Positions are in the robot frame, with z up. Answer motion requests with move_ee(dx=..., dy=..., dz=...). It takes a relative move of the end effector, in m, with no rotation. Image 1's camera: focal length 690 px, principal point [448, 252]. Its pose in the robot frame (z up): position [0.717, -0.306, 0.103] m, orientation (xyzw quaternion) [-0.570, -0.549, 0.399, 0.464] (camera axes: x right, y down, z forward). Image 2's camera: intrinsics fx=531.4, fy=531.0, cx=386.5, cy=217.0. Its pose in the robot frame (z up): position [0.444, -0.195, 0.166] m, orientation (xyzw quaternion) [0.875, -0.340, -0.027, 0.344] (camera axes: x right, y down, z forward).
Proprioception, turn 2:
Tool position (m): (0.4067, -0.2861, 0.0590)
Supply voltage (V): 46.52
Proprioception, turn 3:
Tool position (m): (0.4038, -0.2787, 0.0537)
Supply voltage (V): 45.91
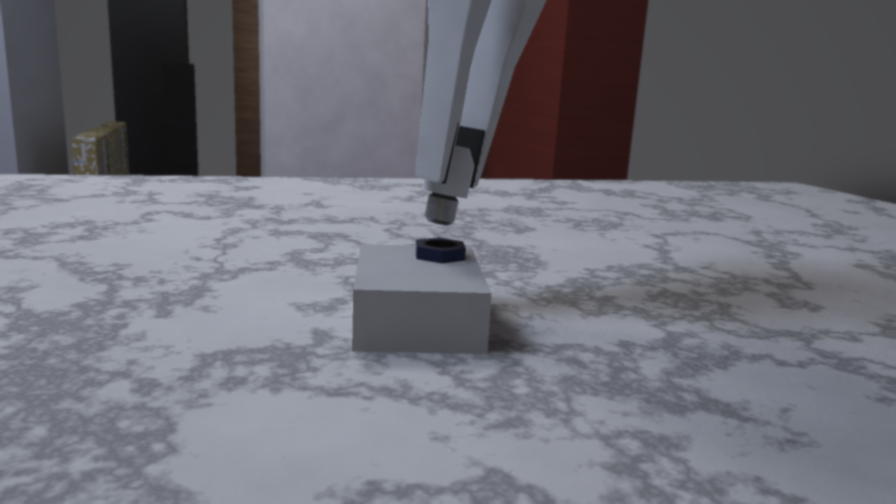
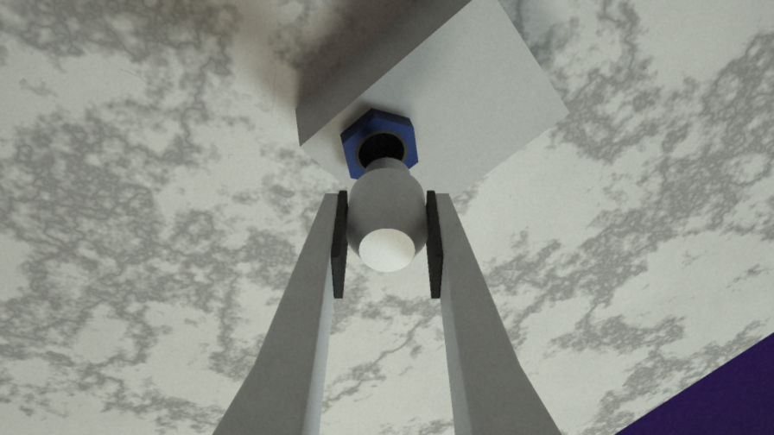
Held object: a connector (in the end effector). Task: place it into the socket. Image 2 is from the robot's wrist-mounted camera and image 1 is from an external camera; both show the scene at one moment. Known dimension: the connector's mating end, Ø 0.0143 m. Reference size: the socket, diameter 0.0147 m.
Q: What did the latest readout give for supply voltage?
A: 45.91 V
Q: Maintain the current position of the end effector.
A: move_ee(dx=0.0000, dy=0.0000, dz=0.0000)
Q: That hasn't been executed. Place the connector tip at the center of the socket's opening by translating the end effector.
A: move_ee(dx=0.0011, dy=0.0013, dz=-0.0094)
